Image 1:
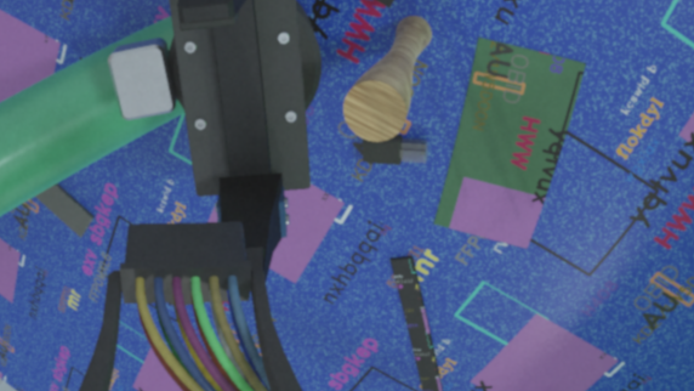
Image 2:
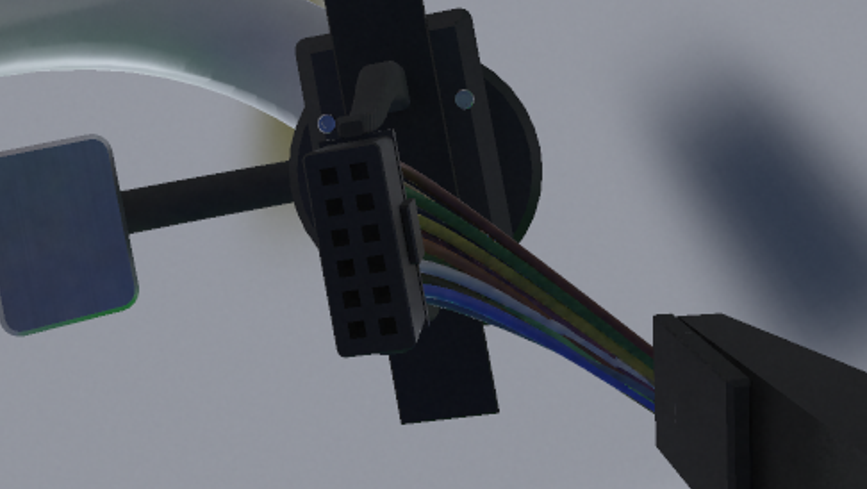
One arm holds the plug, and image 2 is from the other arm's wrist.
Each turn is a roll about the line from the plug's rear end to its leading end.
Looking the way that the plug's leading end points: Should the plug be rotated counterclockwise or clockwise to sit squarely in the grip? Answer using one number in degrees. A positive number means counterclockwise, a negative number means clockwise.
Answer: 0.0
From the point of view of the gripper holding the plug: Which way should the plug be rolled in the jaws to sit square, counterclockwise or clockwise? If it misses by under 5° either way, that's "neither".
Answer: neither
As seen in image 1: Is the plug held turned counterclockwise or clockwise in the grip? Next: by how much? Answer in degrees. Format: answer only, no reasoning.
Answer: 0.0°
